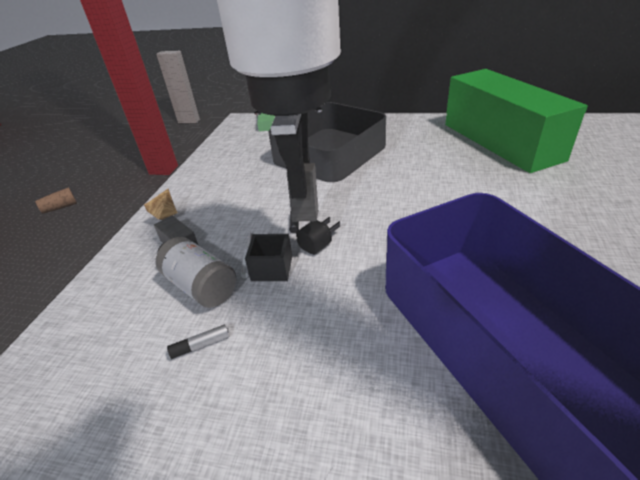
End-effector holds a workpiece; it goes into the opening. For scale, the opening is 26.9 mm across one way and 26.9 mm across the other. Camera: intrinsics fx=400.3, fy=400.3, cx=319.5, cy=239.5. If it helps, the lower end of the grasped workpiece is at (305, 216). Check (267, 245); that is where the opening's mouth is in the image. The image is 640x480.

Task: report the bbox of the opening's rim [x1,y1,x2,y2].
[249, 235, 284, 256]
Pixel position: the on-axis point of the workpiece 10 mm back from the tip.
(304, 205)
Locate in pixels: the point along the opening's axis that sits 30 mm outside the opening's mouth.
(261, 217)
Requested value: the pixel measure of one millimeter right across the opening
1.2
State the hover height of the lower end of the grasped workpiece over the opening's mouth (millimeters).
17.7
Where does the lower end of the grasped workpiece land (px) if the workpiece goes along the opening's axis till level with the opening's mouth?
(307, 232)
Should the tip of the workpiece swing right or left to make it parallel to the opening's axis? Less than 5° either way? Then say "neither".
neither
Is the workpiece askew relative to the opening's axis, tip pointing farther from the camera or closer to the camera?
Closer
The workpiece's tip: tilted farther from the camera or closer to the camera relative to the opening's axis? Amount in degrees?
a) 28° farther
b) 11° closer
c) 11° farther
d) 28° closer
b
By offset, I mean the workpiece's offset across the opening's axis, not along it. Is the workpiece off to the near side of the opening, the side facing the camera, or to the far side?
far
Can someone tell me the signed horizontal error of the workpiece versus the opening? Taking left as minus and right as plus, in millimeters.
+36.6 mm
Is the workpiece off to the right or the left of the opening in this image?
The right
